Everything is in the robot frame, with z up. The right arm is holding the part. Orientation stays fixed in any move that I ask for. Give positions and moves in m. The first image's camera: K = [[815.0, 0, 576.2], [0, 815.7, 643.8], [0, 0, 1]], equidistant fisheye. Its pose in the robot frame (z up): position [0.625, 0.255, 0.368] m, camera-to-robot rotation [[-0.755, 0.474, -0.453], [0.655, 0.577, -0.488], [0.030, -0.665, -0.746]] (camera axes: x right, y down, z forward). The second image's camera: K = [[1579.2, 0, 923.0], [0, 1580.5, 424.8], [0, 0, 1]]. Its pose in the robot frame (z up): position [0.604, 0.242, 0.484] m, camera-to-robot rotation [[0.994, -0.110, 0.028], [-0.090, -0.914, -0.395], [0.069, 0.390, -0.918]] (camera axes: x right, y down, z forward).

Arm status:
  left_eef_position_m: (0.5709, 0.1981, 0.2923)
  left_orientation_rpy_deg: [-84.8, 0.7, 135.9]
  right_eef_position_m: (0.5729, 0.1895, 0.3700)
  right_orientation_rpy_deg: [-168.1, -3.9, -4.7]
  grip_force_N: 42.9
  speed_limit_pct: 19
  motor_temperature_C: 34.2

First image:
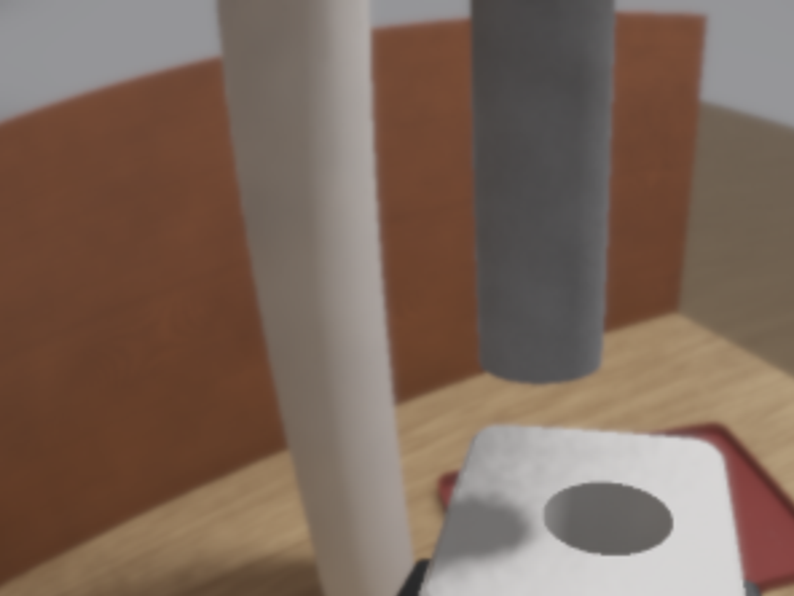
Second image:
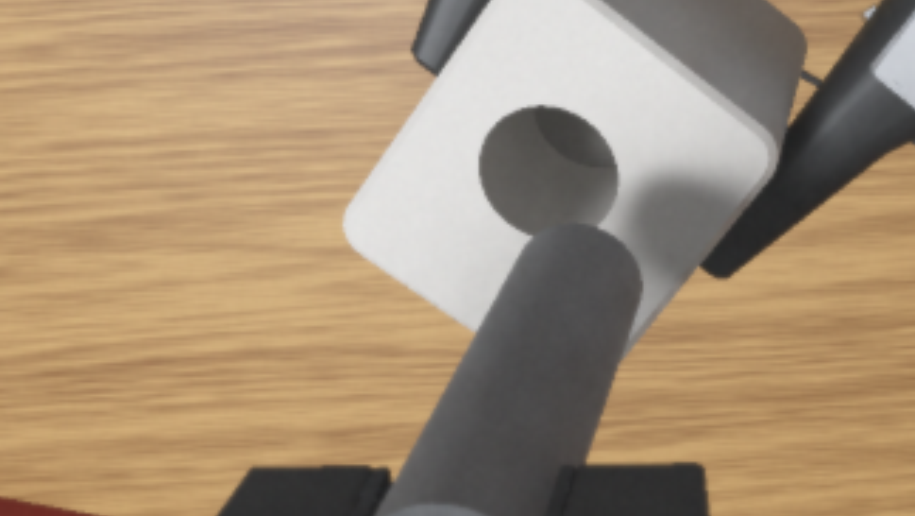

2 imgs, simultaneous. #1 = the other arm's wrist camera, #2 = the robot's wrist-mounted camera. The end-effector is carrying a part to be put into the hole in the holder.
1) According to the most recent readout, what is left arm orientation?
[-84.8, 0.7, 135.9]
